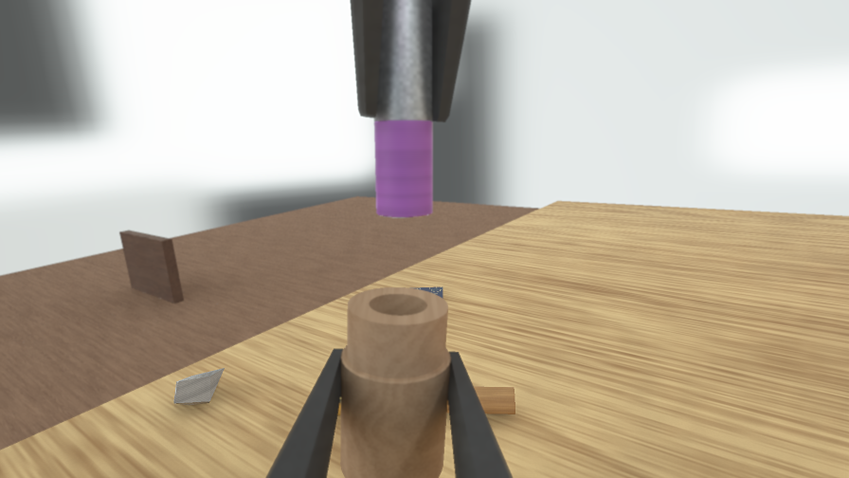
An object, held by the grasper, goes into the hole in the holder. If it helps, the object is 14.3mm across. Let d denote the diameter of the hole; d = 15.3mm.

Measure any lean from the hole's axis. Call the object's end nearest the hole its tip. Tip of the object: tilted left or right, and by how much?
Right by 3°

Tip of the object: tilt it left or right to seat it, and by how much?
Left by 3°

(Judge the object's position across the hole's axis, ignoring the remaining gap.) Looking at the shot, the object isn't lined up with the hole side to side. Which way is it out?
Right

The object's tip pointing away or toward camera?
toward

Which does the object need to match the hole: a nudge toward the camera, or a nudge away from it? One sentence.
It needs a nudge toward the camera.
